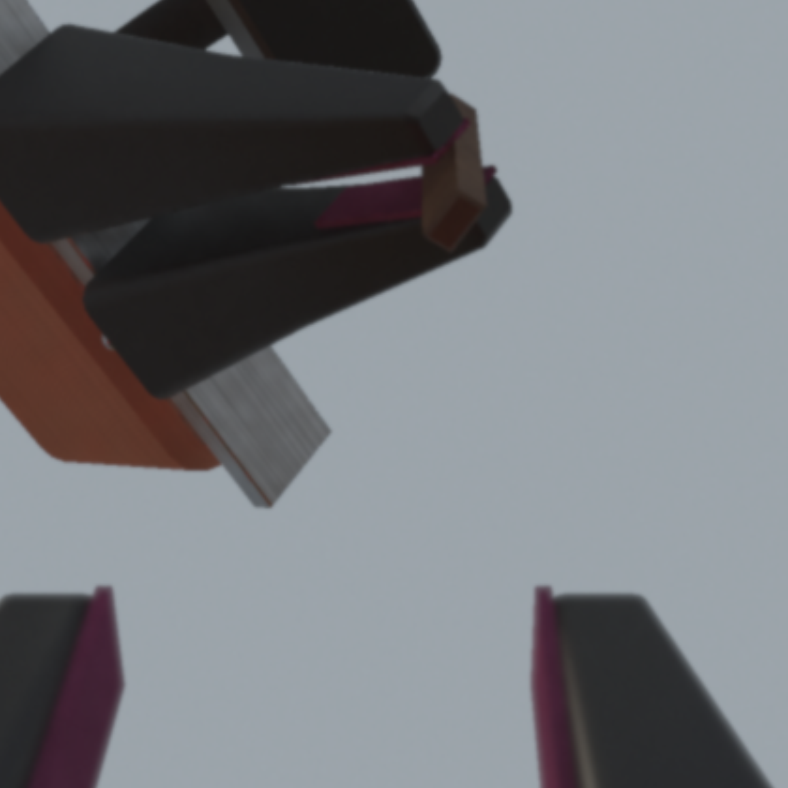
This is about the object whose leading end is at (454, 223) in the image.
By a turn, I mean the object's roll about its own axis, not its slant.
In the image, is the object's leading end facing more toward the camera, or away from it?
Toward
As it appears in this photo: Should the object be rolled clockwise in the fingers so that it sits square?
Yes
